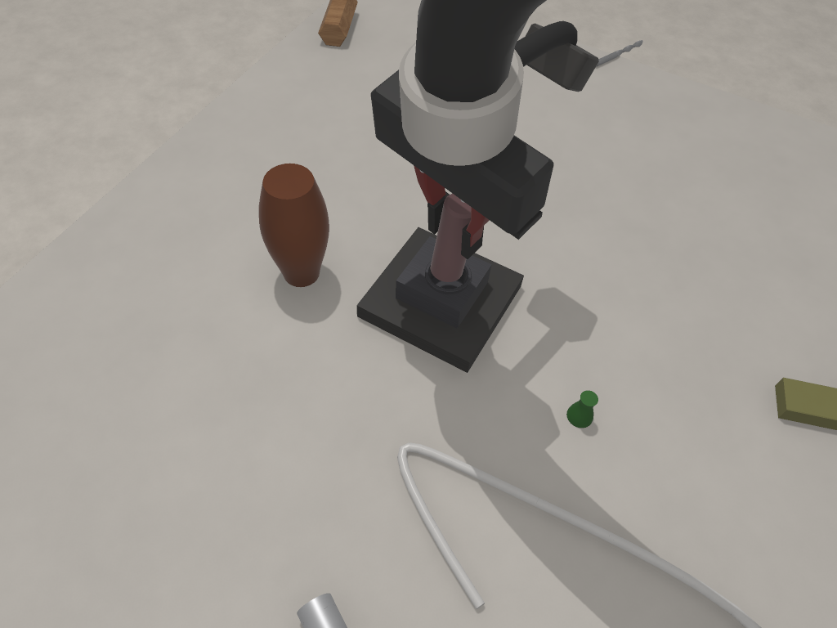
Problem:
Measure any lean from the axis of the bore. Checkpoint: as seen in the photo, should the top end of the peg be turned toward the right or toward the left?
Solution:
left

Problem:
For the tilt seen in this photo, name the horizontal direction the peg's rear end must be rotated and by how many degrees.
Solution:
Left, 4°

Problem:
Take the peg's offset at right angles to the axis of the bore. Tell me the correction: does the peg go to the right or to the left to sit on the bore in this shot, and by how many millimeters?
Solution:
To the right, 1.8 millimeters
